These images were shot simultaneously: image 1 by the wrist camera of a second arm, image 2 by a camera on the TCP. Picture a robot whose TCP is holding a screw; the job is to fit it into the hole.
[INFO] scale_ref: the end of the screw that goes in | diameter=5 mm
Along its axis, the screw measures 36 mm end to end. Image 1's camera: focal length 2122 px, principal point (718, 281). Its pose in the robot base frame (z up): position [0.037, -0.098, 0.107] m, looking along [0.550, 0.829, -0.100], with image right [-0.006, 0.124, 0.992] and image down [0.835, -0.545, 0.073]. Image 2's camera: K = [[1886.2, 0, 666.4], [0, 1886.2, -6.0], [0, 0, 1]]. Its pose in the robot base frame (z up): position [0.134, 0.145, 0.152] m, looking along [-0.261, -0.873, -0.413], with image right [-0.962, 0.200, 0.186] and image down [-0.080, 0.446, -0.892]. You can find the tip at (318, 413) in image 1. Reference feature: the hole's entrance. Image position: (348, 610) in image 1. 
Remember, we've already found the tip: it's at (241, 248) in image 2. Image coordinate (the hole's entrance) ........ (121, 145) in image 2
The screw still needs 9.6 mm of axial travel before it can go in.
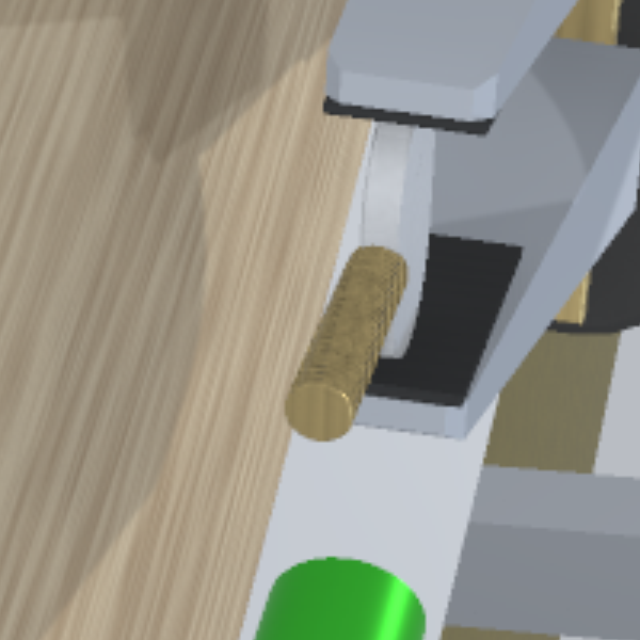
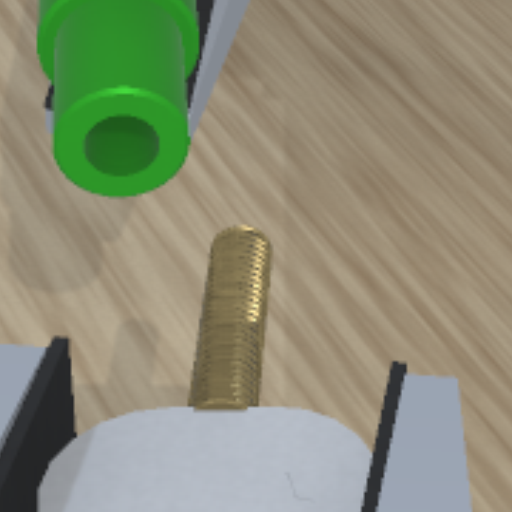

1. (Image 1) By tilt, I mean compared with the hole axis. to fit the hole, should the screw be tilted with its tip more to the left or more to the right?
right
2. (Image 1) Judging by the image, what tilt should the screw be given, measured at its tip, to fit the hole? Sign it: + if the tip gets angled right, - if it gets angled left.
2°
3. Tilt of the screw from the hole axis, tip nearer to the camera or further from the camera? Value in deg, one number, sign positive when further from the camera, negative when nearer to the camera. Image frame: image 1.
-8
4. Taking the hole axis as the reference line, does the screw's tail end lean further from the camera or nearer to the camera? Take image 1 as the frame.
further
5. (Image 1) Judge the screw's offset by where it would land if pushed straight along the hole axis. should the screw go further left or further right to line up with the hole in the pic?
further right
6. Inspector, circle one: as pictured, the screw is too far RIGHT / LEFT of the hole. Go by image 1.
Left
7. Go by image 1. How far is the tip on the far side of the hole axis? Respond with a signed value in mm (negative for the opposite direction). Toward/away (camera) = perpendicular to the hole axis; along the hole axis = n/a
-7.8
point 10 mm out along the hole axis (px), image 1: (377, 509)
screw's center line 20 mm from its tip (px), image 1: (376, 273)
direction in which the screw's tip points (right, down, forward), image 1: [-0.06, 0.49, -0.87]
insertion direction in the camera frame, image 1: [-0.07, 0.60, -0.79]
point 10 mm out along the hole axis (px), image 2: (123, 218)
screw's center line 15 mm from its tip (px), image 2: (227, 373)
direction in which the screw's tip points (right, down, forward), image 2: [-0.12, -0.49, 0.86]
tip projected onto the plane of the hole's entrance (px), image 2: (234, 179)
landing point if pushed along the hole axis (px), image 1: (285, 508)
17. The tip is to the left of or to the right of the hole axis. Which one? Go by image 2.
right
